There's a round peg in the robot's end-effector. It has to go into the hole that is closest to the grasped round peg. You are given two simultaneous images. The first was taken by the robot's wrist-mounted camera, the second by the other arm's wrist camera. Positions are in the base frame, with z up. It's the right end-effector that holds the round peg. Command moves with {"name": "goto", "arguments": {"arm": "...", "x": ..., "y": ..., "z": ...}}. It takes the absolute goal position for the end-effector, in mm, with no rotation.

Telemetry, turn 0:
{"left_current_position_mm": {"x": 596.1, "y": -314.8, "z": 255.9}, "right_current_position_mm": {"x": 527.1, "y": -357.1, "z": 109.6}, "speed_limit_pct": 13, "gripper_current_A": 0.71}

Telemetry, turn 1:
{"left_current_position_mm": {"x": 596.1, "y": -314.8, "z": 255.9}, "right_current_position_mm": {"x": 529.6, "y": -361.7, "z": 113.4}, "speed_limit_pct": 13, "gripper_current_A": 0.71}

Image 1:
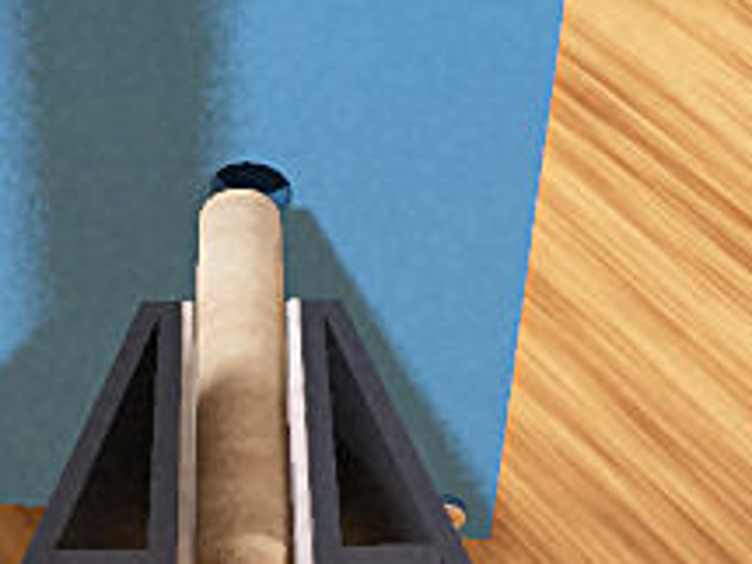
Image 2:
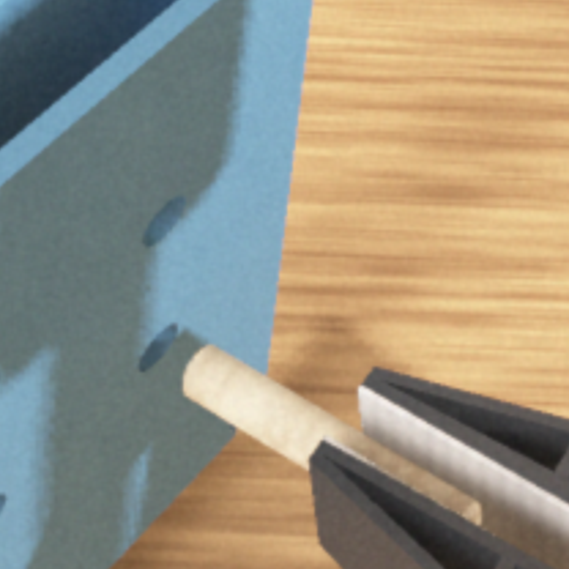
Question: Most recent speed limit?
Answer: 13%
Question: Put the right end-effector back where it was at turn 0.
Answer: {"name": "goto", "arguments": {"arm": "right", "x": 527.1, "y": -357.1, "z": 109.6}}
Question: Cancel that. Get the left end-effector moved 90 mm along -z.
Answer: {"name": "goto", "arguments": {"arm": "left", "x": 596.1, "y": -314.8, "z": 165.9}}
